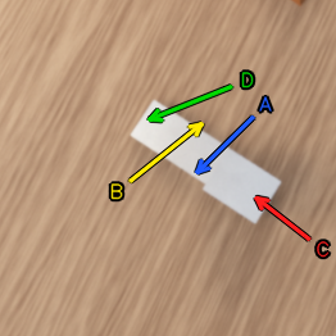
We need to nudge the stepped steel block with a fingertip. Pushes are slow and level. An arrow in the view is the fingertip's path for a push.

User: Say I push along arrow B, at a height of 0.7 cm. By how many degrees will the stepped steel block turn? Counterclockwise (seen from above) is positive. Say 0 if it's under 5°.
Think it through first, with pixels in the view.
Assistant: The push goes from (130, 180) to (201, 124).
In the view, it goes mostly right.
The center of mass is at (223, 170).
The push's line passes above the center of mass.
Pushing right, above the center of mass, turns it clockwise.
Answer: -46
